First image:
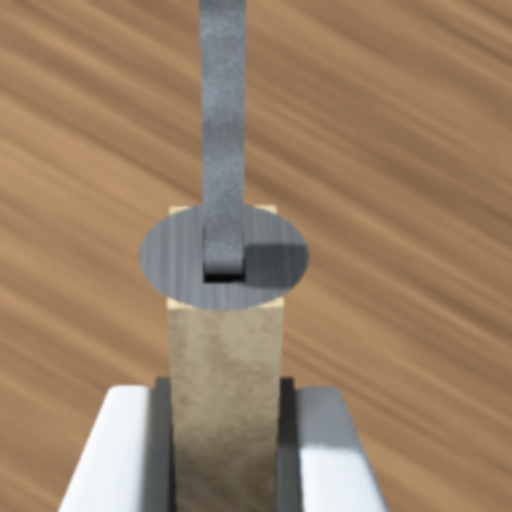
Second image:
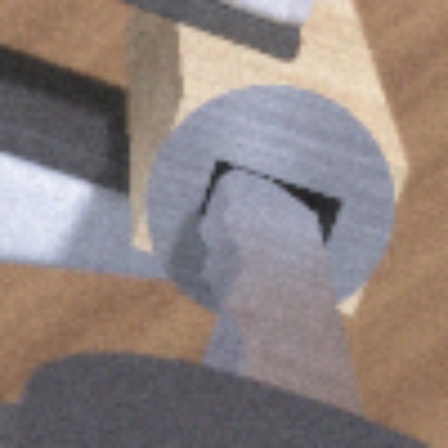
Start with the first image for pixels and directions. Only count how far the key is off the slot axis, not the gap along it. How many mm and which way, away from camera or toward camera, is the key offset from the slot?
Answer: 1.4 mm toward the camera.
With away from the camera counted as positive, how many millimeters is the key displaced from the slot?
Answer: -1.4 mm
